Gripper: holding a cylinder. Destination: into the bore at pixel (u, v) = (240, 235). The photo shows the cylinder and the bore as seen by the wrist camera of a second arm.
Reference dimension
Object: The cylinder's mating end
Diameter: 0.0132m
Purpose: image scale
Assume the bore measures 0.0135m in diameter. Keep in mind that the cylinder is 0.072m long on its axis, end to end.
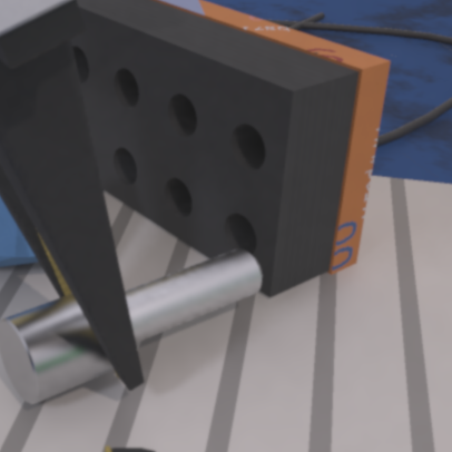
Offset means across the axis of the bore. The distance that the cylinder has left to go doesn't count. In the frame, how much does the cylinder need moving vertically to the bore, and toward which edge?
10.1 mm, toward the top edge
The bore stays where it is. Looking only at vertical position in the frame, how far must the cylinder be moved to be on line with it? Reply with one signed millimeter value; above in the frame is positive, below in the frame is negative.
+10.1 mm
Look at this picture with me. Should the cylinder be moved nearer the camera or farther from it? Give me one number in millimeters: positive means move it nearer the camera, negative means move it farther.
-11.3 mm
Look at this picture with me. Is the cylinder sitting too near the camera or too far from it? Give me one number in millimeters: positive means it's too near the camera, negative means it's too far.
+11.3 mm
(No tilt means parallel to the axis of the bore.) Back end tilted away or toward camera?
away
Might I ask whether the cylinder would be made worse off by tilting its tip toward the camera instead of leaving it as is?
Yes
